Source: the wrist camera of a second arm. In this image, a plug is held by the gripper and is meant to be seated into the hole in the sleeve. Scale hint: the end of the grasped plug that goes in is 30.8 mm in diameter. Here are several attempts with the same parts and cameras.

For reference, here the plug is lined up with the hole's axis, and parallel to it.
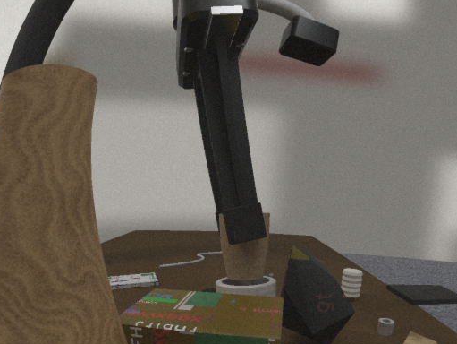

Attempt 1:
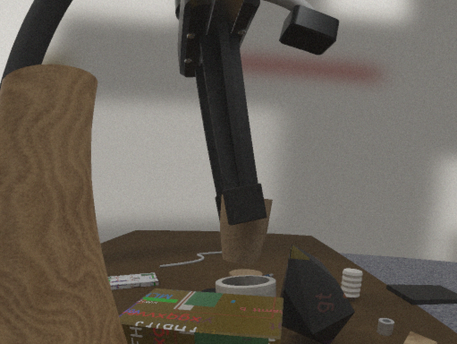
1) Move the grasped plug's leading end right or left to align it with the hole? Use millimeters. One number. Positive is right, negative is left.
3.0

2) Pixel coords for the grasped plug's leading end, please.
(240, 259)

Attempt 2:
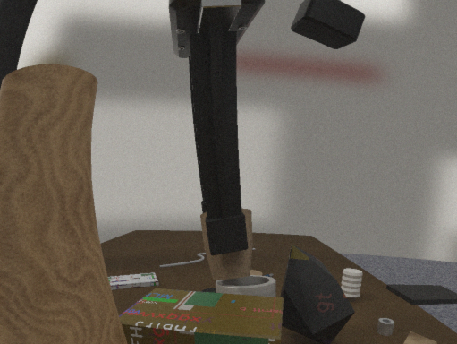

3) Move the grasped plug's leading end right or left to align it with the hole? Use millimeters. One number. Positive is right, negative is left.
8.8

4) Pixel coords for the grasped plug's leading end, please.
(231, 277)
